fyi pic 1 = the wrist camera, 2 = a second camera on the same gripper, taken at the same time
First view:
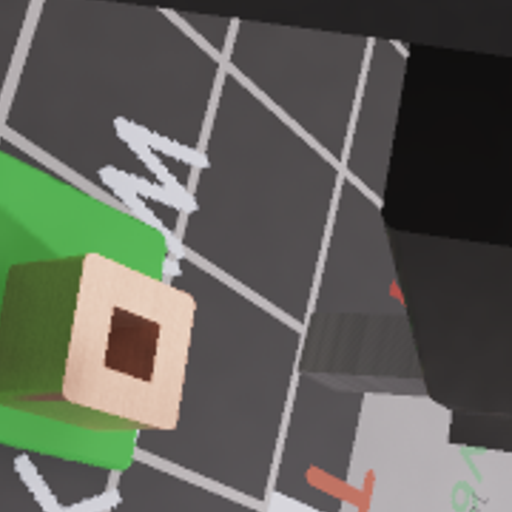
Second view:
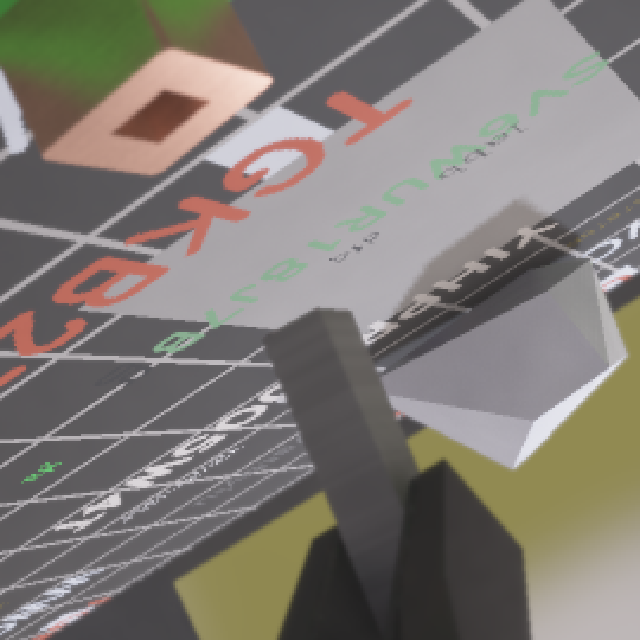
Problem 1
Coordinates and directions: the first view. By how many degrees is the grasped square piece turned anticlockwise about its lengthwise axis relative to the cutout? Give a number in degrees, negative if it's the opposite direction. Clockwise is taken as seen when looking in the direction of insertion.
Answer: -4

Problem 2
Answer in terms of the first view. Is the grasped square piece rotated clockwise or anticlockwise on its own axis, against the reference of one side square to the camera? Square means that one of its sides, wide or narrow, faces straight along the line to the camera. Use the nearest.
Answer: Clockwise

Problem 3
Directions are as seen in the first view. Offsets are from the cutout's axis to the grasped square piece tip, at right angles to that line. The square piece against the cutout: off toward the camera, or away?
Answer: away
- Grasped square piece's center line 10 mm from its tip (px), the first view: (374, 354)
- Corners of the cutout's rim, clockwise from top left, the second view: (109, 134), (163, 89), (211, 100), (159, 143)
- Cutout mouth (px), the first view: (132, 345)
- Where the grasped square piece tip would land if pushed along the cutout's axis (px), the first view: (174, 360)
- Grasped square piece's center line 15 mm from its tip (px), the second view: (350, 429)
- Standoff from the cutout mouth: 31 mm
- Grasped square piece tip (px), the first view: (321, 352)
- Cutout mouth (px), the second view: (161, 117)
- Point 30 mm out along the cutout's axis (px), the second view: (263, 316)

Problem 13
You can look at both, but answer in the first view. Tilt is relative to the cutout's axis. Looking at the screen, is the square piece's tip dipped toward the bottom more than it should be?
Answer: No
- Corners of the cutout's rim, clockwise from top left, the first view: (113, 305), (160, 324), (151, 383), (103, 367)
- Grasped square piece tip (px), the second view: (306, 322)
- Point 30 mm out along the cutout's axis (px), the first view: (276, 335)

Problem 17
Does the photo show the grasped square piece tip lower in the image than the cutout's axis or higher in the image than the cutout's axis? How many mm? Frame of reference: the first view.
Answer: 3 mm lower

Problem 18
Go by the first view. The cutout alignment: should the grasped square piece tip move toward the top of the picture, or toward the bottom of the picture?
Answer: Up

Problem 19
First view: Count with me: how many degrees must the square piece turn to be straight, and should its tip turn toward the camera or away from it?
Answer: 2 degrees, toward the camera.

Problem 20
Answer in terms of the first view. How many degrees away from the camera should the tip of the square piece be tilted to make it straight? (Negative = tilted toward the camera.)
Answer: -2°
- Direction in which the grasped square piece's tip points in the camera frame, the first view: [-0.81, -0.09, 0.58]
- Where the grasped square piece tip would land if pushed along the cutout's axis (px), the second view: (204, 126)

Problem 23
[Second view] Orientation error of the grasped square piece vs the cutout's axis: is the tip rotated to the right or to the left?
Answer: Right

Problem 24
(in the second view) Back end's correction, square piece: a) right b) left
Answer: a

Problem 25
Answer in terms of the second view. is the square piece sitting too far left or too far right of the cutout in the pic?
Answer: too far right

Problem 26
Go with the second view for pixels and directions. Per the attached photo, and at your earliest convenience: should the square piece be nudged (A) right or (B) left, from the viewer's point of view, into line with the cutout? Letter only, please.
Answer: B
